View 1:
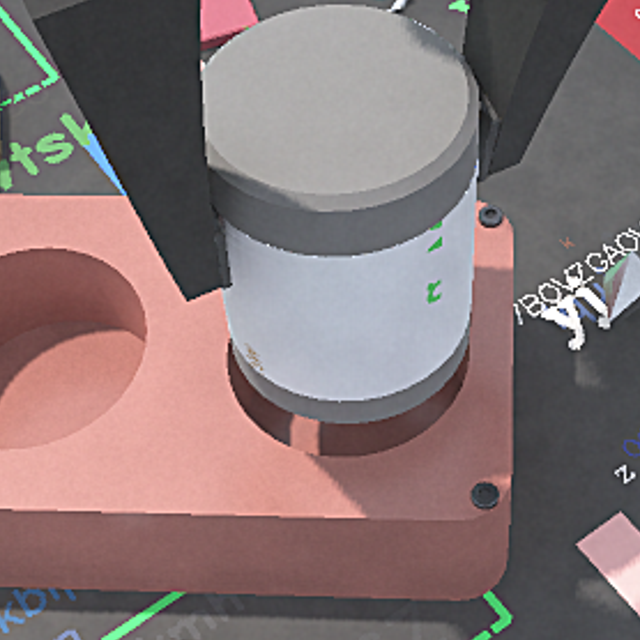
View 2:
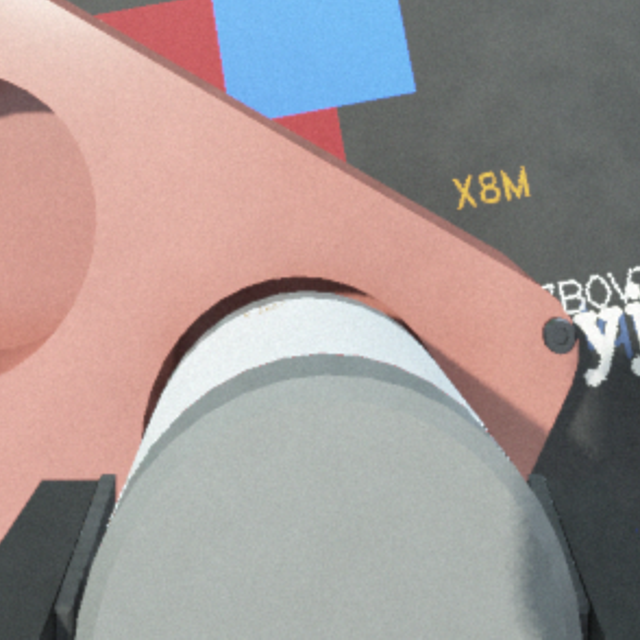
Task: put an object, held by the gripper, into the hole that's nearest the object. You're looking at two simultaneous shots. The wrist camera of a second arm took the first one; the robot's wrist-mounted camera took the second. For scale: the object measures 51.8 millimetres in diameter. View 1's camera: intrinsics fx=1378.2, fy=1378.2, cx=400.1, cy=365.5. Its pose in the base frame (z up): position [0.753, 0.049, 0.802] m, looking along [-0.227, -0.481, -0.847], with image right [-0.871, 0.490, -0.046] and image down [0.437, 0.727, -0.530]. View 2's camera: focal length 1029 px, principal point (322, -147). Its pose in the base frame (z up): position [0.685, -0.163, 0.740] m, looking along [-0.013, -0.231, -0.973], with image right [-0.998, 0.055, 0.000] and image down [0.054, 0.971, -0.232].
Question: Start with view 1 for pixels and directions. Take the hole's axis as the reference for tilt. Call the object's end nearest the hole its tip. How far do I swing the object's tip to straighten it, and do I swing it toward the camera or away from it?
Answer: 3.1°, away from the camera
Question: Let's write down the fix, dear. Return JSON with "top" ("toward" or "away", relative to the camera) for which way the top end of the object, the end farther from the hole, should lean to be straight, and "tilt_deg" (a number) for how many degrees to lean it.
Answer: {"top": "toward", "tilt_deg": 3.1}
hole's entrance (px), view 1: (348, 349)
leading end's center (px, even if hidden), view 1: (350, 328)
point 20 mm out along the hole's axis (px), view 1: (340, 298)
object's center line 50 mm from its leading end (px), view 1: (339, 168)
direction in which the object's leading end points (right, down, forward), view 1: [0.01, 0.58, 0.81]
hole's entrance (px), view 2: (298, 445)
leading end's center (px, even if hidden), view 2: (305, 460)
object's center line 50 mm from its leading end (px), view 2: (322, 587)
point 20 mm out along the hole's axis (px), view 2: (296, 488)
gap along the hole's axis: 8 mm
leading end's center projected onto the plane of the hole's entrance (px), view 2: (306, 445)
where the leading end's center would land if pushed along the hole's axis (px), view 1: (353, 347)
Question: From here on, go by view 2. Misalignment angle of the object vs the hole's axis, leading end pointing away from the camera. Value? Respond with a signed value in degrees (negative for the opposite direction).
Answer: 2.4
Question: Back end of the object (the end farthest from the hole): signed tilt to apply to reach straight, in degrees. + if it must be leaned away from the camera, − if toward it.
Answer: 2.4°
